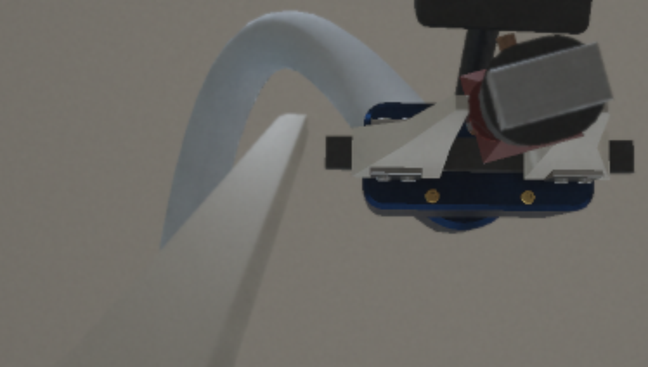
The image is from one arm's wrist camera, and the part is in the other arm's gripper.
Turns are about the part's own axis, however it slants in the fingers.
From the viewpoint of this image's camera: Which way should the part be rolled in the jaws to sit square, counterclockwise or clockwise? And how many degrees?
16 deg clockwise

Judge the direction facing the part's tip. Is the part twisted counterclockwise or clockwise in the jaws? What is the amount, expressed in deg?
16 deg counterclockwise
